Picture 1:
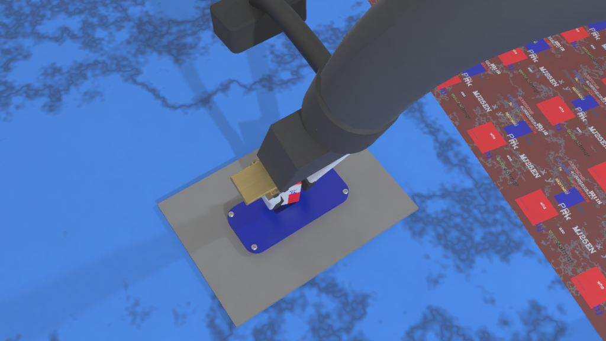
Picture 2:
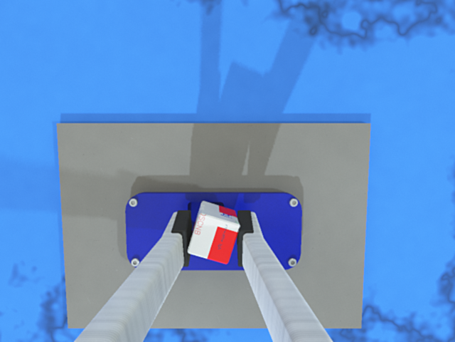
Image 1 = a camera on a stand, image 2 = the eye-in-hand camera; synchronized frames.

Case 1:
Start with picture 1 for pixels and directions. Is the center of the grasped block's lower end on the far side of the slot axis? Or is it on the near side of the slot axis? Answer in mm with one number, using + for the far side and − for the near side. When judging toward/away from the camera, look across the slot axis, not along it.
+2.9
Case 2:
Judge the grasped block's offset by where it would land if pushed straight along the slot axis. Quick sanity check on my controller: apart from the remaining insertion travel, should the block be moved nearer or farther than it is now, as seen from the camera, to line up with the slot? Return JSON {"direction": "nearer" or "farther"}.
{"direction": "nearer"}
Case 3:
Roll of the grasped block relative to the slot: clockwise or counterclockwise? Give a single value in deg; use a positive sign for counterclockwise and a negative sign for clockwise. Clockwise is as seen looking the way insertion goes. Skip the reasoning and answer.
-18
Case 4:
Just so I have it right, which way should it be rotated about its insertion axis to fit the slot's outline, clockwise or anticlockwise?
Anticlockwise
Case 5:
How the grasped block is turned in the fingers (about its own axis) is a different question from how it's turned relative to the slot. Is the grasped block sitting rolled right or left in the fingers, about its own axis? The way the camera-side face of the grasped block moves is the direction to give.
left
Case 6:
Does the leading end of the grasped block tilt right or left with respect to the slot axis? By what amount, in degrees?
left, 2°
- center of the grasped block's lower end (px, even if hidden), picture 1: [284, 193]
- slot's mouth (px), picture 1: [279, 199]
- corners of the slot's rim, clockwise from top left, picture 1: [262, 196], [283, 184], [296, 202], [276, 214]
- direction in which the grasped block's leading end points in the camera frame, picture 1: [-0.08, 0.53, 0.84]
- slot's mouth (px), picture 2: [205, 219]
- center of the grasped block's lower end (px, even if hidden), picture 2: [213, 222]
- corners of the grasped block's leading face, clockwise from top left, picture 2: [203, 201], [234, 211], [224, 241], [193, 232]
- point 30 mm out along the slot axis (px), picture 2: [201, 235]
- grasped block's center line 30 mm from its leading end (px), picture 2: [213, 238]
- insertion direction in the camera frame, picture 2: [0.00, -0.09, 1.00]
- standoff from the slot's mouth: 4.7 mm
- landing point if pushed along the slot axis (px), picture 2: [214, 219]
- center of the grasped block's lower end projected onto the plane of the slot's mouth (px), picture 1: [284, 196]
